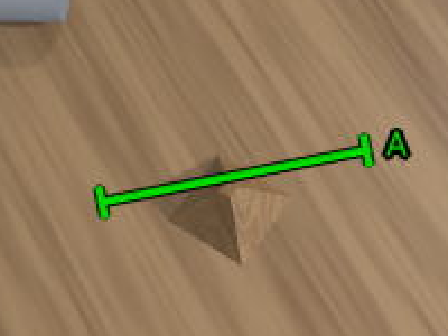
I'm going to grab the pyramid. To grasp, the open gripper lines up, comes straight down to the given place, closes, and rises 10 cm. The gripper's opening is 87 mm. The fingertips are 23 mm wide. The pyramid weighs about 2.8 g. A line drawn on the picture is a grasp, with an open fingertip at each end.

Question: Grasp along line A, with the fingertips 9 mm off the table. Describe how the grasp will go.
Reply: It slips out of the fingers as they lift.
